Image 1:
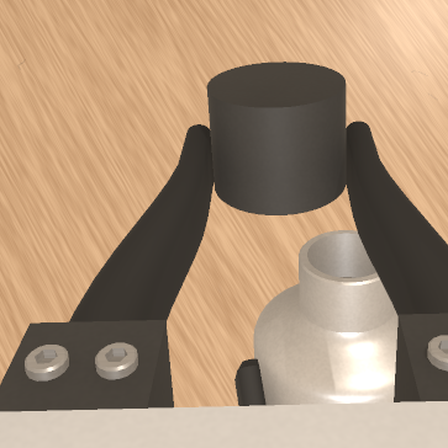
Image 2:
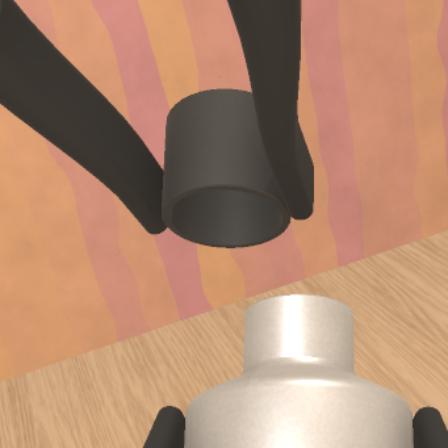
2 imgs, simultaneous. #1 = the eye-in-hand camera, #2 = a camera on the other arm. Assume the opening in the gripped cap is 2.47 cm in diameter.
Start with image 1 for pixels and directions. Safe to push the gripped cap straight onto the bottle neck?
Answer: No. Shift the gripped cap 15.0 mm right and 5.7 mm away from the camera. Then slide it straight on.
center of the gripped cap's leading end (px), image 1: [280, 183]
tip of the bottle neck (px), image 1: [347, 254]
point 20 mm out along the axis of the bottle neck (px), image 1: [348, 178]
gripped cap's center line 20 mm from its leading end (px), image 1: [276, 96]
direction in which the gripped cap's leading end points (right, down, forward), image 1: [0.03, 0.93, 0.37]
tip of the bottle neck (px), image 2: [298, 314]
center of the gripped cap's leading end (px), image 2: [226, 219]
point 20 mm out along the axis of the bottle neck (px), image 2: [298, 229]
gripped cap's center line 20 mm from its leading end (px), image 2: [228, 140]
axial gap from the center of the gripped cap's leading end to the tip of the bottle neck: 21.7 mm
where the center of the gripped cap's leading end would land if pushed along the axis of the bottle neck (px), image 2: [223, 311]
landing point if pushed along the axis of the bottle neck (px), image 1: [282, 268]
